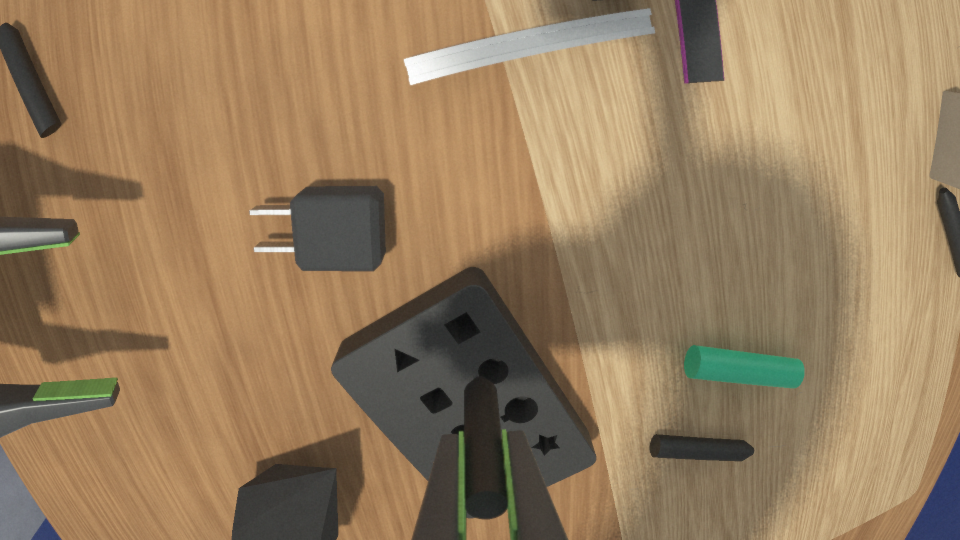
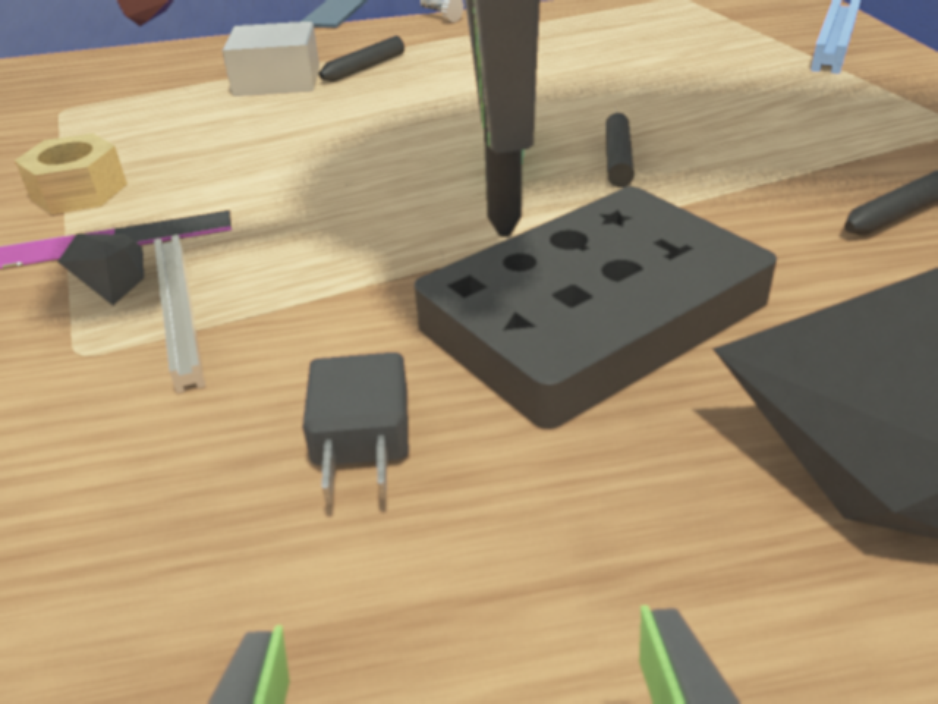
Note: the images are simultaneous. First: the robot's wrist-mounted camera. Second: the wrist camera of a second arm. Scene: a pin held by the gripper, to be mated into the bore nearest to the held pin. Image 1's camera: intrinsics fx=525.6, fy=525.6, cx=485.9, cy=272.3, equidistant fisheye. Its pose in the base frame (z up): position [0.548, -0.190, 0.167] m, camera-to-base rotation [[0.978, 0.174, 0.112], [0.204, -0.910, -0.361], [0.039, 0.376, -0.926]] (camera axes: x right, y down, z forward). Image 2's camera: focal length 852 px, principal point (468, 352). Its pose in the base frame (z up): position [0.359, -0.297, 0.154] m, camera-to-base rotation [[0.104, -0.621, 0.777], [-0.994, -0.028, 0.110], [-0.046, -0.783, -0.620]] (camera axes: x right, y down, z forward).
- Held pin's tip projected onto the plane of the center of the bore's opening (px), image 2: (506, 272)
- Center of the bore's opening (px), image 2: (519, 262)
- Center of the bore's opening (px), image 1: (493, 371)
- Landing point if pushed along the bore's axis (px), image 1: (478, 359)
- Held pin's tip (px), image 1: (479, 381)
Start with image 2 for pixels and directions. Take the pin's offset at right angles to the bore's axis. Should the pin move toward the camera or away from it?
away
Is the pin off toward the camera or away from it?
toward
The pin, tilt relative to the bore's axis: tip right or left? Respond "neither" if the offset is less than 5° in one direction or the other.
neither
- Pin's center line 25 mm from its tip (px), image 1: (482, 431)
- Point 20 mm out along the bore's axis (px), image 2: (519, 202)
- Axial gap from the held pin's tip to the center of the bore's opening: 13.1 mm
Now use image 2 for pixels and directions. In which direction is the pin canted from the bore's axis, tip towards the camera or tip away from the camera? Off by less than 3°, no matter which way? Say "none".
none
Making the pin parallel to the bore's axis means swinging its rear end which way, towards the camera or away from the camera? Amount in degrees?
0°
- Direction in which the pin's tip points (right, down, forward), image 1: [-0.04, -0.38, 0.93]
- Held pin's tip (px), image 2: (505, 234)
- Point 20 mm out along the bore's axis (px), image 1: (496, 406)
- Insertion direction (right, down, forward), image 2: [0.05, 0.78, 0.62]
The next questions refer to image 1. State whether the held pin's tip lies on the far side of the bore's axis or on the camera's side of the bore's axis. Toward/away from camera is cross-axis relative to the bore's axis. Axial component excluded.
Camera's side
